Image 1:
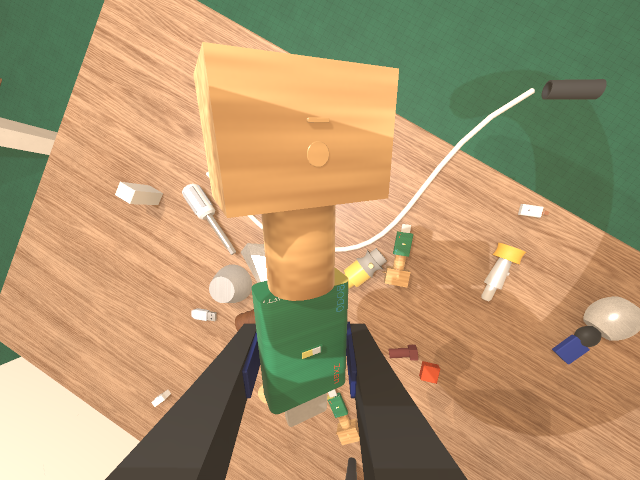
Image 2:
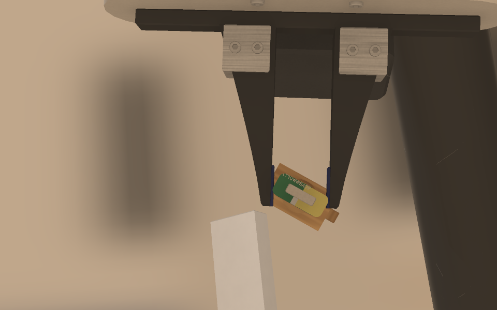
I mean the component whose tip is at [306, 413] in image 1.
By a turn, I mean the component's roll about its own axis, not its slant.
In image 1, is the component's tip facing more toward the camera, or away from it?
Away
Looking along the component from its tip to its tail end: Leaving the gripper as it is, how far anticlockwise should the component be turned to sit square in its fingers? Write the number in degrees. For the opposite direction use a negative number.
+27
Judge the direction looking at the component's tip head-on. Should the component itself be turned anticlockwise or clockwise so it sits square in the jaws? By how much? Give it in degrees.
Anticlockwise, 27 deg
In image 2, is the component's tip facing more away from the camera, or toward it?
Toward
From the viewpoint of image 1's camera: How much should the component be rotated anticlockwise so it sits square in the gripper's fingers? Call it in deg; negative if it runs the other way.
-27
